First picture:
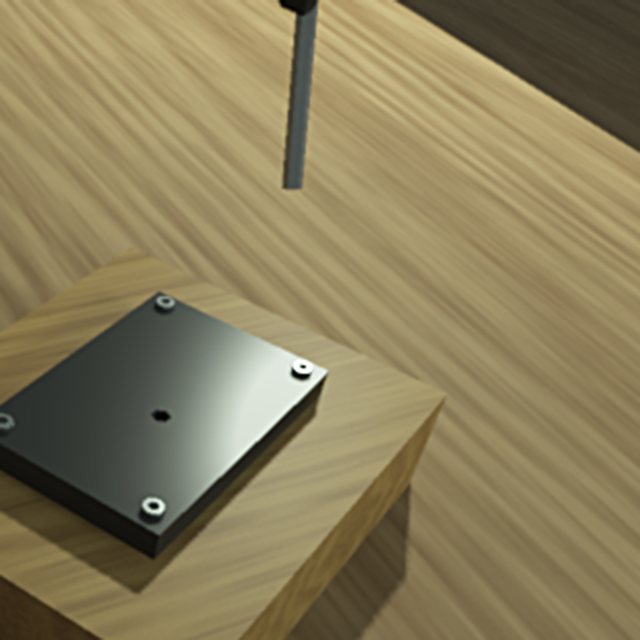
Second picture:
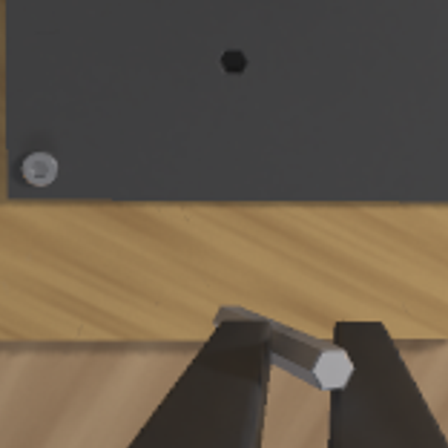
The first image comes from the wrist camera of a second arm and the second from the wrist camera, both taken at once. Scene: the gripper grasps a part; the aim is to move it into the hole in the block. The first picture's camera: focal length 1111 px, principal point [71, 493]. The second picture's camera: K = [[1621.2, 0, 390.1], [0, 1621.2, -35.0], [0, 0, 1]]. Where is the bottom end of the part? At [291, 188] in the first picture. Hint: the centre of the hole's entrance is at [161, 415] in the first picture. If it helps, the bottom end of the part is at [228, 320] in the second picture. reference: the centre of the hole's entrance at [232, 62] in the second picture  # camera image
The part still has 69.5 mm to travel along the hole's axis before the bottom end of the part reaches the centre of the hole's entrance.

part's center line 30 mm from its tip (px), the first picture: [305, 30]
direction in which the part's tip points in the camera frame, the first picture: [0.00, 0.91, 0.42]
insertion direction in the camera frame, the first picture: [-0.10, 0.73, 0.68]
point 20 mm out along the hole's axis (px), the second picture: [229, 87]
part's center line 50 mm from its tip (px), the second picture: [322, 365]
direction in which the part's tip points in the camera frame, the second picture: [-0.27, 0.13, 0.95]
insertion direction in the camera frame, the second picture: [-0.08, -0.13, 0.99]
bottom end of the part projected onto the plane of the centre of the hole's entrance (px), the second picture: [238, 172]
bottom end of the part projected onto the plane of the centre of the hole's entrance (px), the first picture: [225, 446]
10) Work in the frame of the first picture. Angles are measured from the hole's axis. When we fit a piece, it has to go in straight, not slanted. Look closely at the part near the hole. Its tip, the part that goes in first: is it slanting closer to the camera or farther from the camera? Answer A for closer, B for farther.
A
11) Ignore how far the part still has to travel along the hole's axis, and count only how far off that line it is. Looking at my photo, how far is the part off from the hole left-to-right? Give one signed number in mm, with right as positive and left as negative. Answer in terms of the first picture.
+17.3 mm
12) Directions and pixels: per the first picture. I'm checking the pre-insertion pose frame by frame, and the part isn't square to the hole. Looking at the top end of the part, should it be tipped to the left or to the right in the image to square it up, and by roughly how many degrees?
To the right, about 9.2°
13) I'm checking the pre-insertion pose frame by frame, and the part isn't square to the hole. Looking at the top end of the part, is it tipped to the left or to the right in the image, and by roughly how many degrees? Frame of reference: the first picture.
To the left, about 9.2°
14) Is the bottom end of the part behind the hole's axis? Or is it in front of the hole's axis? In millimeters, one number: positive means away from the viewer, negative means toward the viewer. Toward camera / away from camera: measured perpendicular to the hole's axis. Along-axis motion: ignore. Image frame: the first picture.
-6.3
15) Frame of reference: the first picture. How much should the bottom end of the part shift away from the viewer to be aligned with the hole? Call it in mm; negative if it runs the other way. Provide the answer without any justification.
+6.3
